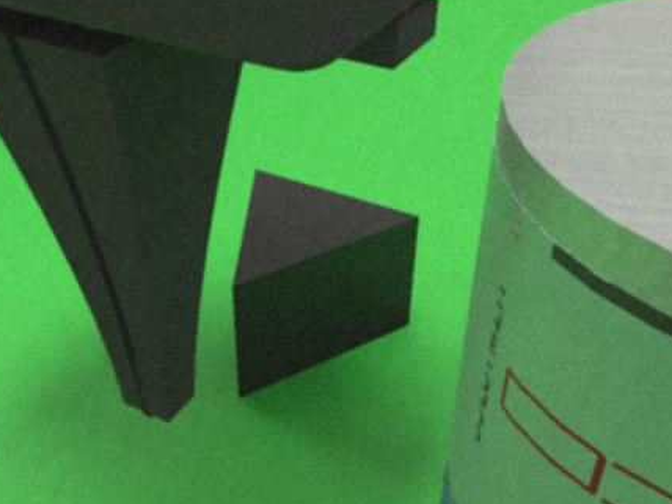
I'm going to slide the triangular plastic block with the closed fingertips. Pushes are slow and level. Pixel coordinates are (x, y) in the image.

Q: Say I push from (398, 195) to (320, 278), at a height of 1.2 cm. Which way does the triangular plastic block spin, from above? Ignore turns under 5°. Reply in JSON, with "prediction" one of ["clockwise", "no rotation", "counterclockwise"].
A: {"prediction": "no rotation"}
